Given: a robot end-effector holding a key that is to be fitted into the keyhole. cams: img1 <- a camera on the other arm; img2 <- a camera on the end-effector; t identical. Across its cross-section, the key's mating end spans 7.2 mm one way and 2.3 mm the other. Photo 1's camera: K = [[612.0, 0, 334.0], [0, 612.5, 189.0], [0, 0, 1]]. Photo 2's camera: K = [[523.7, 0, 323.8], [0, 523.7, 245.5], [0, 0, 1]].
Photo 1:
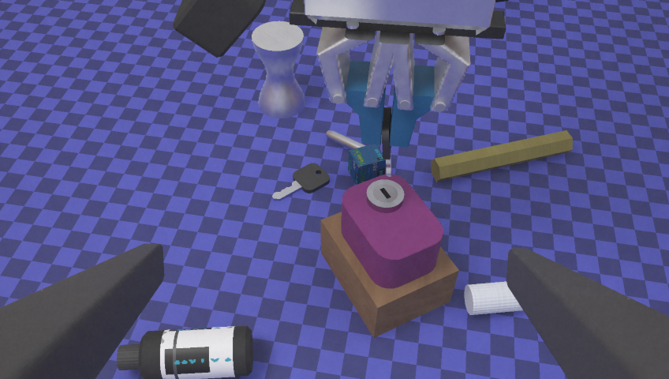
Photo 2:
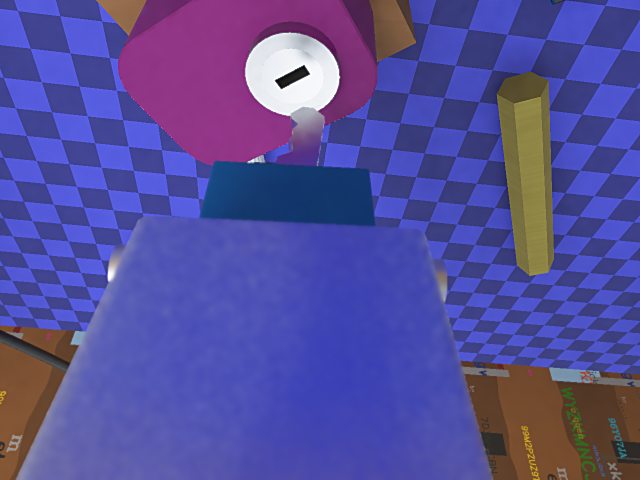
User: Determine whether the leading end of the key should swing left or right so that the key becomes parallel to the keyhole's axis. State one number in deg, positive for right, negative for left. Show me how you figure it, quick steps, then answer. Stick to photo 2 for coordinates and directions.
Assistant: Leading end at [307, 112]
10 mm back along its center line: [302, 139]
If it were straight, that would be at [305, 144]
The difference has a component of 4.0 px left
At about 5.3 px/mm, that's 4.0 / 5.3 = 0.8 mm
Its rear end leans asin(0.8 / 10) = 5° that way, so its leading end points right
So: -5

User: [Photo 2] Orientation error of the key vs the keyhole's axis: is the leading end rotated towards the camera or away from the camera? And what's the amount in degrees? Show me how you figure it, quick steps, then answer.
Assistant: Leading end at [307, 112]
10 mm back along its center line: [302, 139]
If it were straight, that would be at [305, 144]
The difference has a component of 4.3 px towards the camera
At about 4.16 px/mm, that's 4.3 / 4.16 = 1.0 mm
Its rear end leans asin(1.0 / 10) = 6° that way, so its leading end points away from the camera
So: 6° away

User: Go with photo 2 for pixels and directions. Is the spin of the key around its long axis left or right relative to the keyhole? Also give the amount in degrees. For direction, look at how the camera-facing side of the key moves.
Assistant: 34° right

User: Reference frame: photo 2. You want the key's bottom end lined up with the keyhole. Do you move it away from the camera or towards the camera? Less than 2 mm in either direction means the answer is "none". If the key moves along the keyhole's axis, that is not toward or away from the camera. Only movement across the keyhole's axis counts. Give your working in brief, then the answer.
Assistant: Photo 2: leading end at [307, 112], keyhole at [292, 77]
Photo 1: leading end at [389, 174], keyhole at [385, 193]
Let g be the gap along the axis, d the offset away from photo 2's camera, and s the offset to the right in photo 2
s ≈ 3.8 mm
In photo 2 it looks 6.3 mm out along the axis: 0.54 g + 0.84 d - 0.02 s = 6.3
In photo 1 it looks 9.9 mm out along the axis: 0.67 g - 0.01 d + 0.75 s = 9.9
Solving: g = 10.5 mm, d = 0.8 mm
So: none

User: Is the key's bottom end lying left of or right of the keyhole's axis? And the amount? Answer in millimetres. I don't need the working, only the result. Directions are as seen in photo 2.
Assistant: 3.8 mm right

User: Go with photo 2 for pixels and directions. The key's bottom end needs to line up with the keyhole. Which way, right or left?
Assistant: Left
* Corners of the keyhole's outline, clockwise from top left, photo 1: [379, 189], [383, 187], [391, 197], [386, 199]
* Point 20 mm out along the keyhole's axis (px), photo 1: [388, 167]
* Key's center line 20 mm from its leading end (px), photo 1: [387, 149]
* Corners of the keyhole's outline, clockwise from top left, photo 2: [274, 80], [304, 64], [310, 74], [281, 89]
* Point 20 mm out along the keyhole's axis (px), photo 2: [286, 137]
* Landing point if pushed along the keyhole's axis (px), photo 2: [309, 82]
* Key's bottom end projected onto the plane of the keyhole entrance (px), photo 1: [387, 188]
